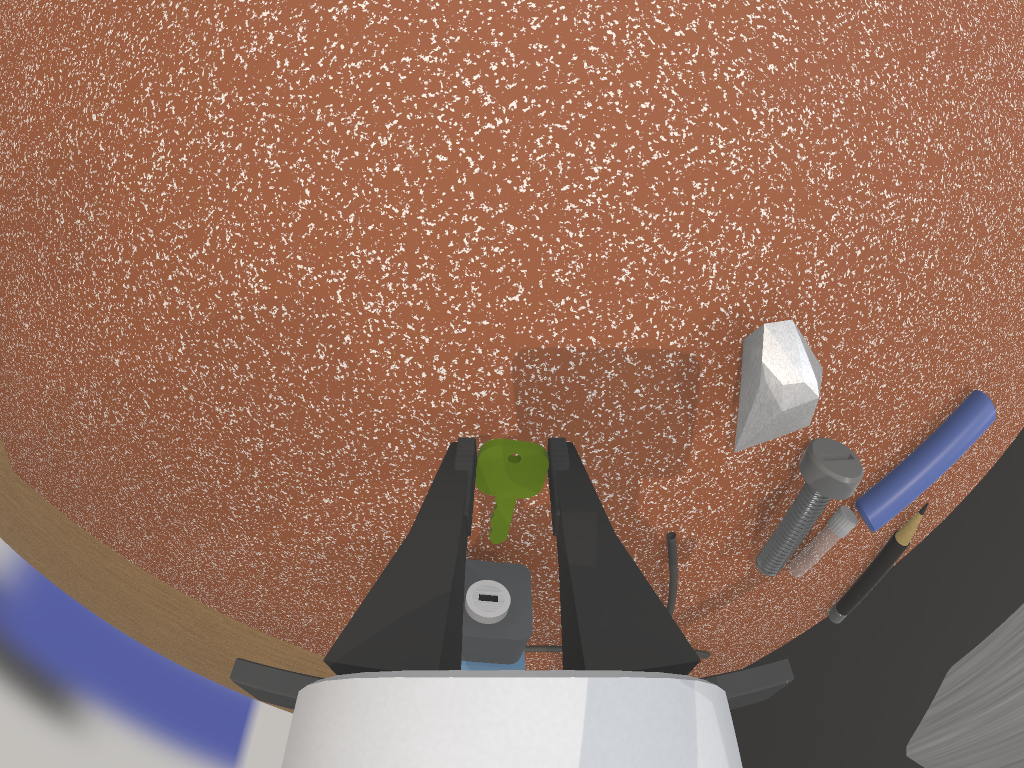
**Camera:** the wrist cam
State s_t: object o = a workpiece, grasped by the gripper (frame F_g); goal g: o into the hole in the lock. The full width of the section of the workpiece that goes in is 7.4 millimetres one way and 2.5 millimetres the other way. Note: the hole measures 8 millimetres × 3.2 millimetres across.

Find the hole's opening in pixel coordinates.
(488, 598)
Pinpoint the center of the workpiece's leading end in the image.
(495, 541)
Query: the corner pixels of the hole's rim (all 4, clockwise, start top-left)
(478, 594), (498, 595), (498, 602), (478, 600)
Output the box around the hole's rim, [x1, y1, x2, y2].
[478, 594, 498, 602]
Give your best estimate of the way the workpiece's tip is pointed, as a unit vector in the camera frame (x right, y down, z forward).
[-0.16, 0.83, 0.53]
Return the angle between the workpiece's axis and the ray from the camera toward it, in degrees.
37°
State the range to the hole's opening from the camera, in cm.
18.7 cm
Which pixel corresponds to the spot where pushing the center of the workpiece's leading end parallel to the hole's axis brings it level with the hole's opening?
(487, 579)
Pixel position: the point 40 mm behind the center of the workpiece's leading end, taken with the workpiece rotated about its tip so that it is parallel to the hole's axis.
(511, 466)
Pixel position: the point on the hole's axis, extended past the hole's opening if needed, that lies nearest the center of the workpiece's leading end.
(497, 561)
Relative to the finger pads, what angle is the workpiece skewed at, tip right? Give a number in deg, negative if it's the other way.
-9
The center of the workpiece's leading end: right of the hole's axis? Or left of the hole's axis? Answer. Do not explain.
Left
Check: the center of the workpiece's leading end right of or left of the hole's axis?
Left
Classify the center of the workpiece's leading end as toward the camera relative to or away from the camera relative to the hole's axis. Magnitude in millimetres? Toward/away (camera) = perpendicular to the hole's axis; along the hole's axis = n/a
Away, 9 mm
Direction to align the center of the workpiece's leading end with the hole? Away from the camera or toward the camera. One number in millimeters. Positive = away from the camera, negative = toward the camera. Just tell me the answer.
-9
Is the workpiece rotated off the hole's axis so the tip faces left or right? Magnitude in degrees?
0°
